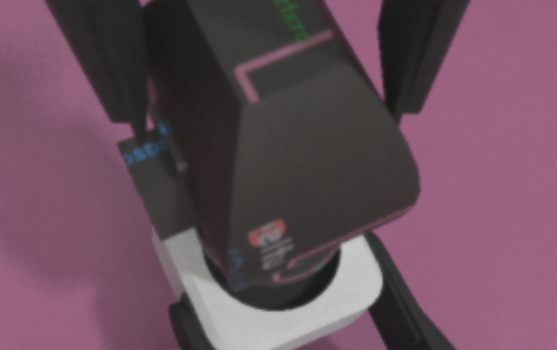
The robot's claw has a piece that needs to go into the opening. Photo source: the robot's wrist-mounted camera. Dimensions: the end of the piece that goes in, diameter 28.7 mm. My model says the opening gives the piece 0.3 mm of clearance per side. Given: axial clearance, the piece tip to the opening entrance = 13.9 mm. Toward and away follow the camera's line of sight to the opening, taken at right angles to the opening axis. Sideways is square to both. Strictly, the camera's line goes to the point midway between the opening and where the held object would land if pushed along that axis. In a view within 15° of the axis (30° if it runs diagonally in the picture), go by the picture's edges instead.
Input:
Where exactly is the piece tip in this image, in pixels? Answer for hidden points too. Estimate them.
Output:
(270, 215)
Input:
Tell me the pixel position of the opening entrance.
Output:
(272, 242)
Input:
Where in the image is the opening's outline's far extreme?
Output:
(299, 185)
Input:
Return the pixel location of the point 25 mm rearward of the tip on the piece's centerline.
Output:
(268, 153)
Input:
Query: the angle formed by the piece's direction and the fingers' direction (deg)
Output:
0
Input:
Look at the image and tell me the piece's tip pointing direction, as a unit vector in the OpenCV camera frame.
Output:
[-0.02, 0.32, 0.95]
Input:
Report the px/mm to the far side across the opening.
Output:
4.5
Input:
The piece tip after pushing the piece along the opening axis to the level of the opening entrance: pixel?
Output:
(259, 241)
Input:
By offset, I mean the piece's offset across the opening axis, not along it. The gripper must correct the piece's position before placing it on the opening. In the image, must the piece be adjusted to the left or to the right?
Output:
To the right
